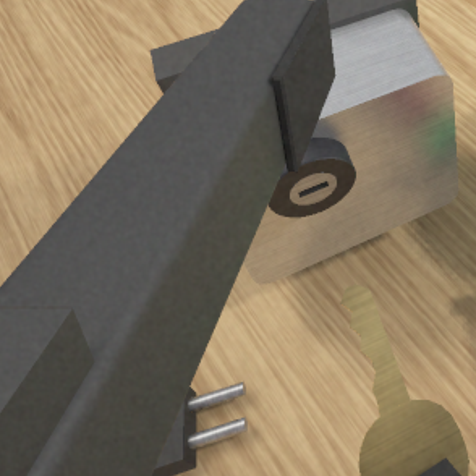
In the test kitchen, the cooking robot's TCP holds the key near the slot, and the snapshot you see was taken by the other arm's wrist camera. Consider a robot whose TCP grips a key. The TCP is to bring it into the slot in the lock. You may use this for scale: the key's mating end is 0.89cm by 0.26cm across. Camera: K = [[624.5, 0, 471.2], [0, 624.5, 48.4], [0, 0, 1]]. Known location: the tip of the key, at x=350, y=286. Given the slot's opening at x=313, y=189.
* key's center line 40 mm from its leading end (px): x=404, y=435
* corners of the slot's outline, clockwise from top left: x=297, y=192, x=327, y=180, x=328, y=185, x=300, y=197
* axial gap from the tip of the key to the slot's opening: 32.7 mm
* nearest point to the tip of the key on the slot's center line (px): x=347, y=279
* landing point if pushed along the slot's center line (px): x=317, y=197
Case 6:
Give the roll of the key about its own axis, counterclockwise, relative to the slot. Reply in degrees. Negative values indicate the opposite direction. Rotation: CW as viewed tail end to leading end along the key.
-2
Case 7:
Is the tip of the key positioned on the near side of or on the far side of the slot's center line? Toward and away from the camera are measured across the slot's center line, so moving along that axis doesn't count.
far side
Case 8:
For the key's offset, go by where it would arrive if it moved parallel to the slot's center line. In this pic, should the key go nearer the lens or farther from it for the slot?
Nearer
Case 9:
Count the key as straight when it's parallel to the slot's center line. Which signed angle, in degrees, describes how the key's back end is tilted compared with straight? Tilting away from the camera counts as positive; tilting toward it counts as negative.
+17°
